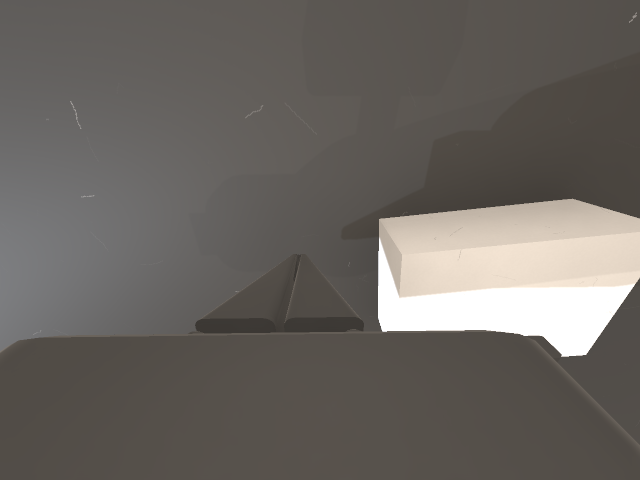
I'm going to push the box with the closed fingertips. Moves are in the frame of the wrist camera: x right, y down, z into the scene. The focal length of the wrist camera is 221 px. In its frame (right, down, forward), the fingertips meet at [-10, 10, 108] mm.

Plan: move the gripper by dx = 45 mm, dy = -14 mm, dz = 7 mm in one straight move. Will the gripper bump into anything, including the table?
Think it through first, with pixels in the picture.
Path of the gripper's tip: [299, 259] to [387, 231]
Height above the table: 13 mm to 1 mm
After 30 mm, a finger hits the box at [402, 255].
Answer: Yes.
